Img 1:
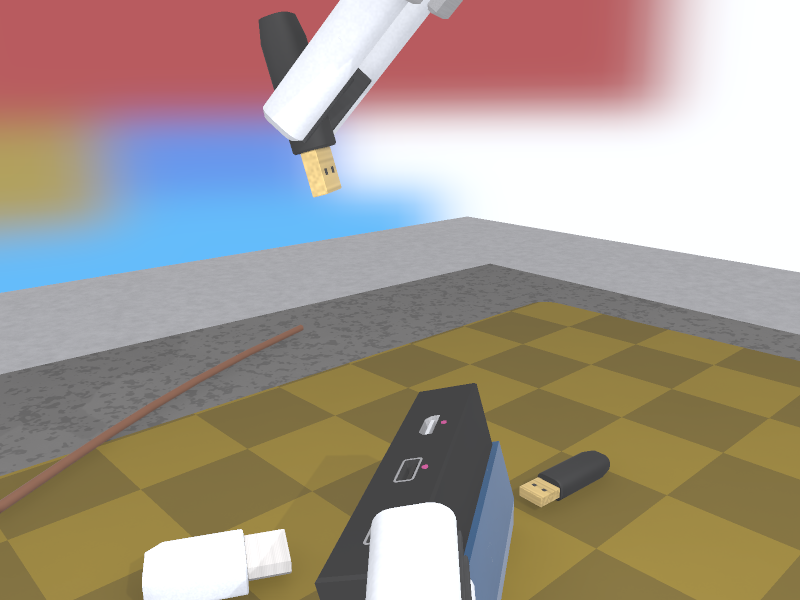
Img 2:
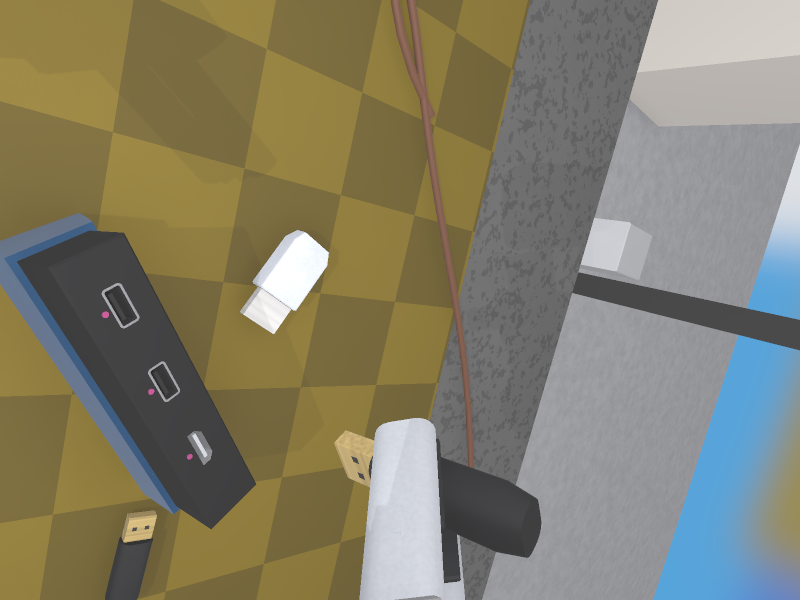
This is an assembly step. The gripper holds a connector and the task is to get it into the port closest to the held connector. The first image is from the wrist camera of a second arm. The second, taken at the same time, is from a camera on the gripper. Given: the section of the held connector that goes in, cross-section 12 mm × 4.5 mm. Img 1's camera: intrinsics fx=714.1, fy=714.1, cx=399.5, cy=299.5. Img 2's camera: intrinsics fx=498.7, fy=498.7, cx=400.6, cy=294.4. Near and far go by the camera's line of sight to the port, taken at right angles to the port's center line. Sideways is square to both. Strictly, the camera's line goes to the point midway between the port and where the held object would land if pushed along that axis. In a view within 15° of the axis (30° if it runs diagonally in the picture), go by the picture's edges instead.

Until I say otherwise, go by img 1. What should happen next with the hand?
It's lined up and straight, so push it straight in.

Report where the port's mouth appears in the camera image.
(408, 469)

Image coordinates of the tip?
(327, 192)

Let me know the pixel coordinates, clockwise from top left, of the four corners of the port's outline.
(405, 460), (420, 458), (411, 479), (395, 481)

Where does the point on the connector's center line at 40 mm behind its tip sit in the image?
(285, 44)

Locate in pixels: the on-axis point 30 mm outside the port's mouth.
(381, 377)

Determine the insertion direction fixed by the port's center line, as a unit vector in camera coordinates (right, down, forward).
[0.26, 0.94, 0.21]

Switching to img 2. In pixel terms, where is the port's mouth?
(164, 381)

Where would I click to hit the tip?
(346, 454)

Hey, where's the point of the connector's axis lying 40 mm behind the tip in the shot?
(497, 514)

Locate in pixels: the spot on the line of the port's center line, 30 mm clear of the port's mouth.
(214, 401)

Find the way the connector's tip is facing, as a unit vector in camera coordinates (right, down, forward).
[-0.80, -0.10, 0.59]

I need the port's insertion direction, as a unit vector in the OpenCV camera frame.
[-0.80, -0.10, 0.59]

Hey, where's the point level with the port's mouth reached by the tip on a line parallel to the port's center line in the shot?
(164, 381)

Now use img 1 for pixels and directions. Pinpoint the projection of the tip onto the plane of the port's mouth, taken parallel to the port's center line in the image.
(408, 469)

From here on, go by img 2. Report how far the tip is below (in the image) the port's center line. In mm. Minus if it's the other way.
0.0

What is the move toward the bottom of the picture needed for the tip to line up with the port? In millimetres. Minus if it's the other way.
0.0
